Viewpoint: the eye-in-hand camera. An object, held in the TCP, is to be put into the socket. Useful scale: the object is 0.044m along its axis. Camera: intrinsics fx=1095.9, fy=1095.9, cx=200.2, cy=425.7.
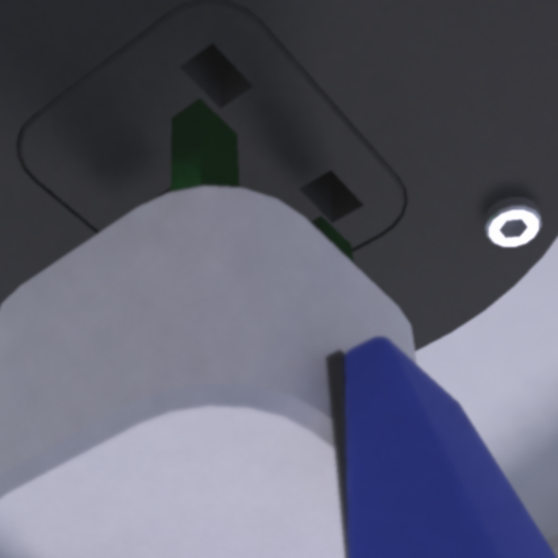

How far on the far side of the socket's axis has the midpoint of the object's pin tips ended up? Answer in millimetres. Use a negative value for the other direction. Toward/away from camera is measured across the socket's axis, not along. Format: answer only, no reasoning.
+1.5

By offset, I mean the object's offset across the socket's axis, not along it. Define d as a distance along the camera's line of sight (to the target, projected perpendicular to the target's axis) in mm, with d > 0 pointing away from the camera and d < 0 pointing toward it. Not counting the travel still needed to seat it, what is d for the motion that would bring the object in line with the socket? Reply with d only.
-1.5

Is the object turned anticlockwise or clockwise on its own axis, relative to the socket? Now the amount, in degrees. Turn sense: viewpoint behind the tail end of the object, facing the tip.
0 degrees

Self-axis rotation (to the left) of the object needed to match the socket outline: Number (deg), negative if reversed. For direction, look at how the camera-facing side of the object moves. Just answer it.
0

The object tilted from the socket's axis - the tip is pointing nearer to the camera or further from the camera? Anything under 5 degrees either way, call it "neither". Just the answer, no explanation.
neither

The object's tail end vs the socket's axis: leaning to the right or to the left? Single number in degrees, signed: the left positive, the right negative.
-3

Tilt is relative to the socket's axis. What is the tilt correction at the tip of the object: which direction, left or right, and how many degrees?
Right, 3°

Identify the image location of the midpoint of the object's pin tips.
(203, 222)

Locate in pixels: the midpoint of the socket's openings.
(214, 179)

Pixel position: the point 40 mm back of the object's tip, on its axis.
(207, 509)

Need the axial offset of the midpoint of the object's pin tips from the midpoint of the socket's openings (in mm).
6.0 mm

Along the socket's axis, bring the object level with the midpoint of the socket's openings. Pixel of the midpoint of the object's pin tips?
(205, 188)
